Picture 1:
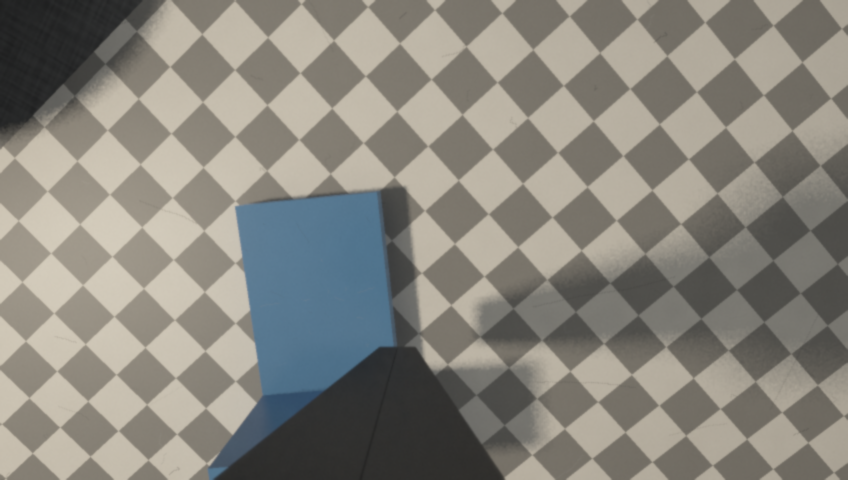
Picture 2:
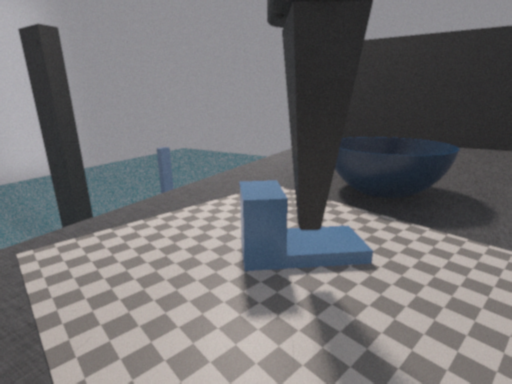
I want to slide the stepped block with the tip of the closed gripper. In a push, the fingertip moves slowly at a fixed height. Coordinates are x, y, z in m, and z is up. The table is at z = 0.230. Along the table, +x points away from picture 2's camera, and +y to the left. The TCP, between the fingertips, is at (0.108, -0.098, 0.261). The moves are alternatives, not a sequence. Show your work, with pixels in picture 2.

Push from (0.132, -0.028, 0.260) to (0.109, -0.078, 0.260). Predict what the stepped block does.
Center of mass: (279, 229)
Path: (208, 216) to (277, 229)
Looking along the push, its line passes 0.022 m right of the center of mass.
Pushing on the right turns it counterclockwise.
Answer: It slides, and turns counterclockwise by about 25° (seen from above).

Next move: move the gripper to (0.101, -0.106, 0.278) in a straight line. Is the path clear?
Path of the gripper's tip: (308, 228) to (324, 208)
Height above the table: 0.031 m to 0.048 m
Nothing is in the way.
Answer: Yes.

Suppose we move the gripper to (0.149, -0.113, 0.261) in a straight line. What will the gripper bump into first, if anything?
Path of the gripper's tip: (308, 228) to (319, 206)
Height above the table: 0.031 m to 0.031 m
Nothing is in the way.
Answer: Nothing

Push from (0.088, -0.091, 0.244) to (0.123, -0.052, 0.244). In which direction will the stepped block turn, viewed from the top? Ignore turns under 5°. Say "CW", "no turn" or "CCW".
Center of mass: (279, 229)
Path: (301, 268) to (240, 241)
Looking along the push, its line passes 0.025 m left of the center of mass.
Pushing on the left turns it clockwise.
Answer: CW

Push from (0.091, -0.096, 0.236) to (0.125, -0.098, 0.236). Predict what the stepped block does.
Center of mass: (279, 229)
Path: (308, 276) to (303, 250)
Looking along the push, its line passes 0.017 m right of the center of mass.
Pushing on the right turns it counterclockwise.
Answer: It slides, and turns counterclockwise by about 20° (seen from above).

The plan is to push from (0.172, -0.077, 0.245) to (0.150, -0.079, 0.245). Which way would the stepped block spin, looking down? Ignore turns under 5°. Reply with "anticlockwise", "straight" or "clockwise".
Center of mass: (279, 229)
Path: (272, 215) to (276, 225)
Looking along the push, its line passes 0.001 m left of the center of mass.
That leaves almost no lever to turn it.
Answer: straight
